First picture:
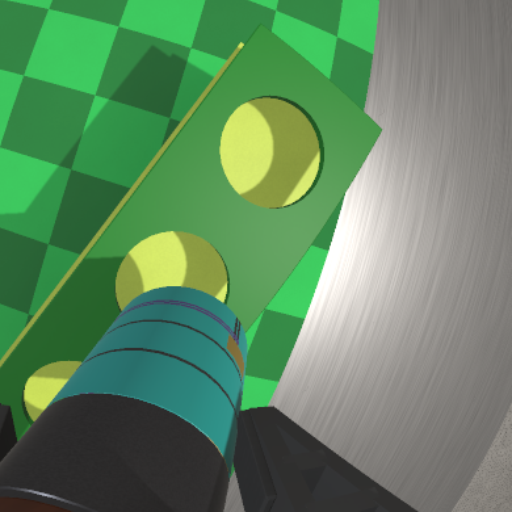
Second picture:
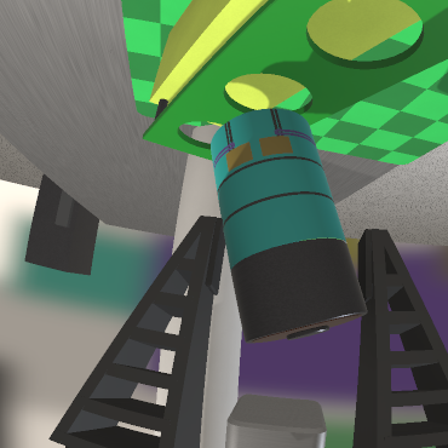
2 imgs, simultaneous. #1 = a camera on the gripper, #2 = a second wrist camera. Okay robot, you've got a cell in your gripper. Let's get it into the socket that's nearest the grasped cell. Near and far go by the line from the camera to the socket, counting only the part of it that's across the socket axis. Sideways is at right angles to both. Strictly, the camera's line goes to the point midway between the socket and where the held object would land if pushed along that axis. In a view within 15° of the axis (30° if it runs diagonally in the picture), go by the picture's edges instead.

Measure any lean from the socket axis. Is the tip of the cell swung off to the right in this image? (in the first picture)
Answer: Yes.

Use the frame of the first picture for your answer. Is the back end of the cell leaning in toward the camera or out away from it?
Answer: away

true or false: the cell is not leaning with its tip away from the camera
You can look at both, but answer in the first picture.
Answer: true

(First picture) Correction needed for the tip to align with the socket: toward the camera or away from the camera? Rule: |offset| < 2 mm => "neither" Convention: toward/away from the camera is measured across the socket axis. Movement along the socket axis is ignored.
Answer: Toward

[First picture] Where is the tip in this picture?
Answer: [179, 347]

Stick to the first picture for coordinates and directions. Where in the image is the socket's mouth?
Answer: [173, 288]

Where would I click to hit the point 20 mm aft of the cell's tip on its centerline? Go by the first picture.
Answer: [158, 396]

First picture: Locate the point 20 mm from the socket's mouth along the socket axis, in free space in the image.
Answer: [182, 309]

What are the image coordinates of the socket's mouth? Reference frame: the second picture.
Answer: [267, 98]

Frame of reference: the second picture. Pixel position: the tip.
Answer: [260, 140]

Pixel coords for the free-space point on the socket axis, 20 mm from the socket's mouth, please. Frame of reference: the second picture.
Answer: [261, 148]

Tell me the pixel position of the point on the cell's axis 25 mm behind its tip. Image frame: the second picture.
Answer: [277, 209]

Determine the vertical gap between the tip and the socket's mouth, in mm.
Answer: 21.2

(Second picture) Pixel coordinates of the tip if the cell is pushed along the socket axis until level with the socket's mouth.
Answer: [267, 85]

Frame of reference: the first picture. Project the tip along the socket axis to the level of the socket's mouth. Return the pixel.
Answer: [170, 320]
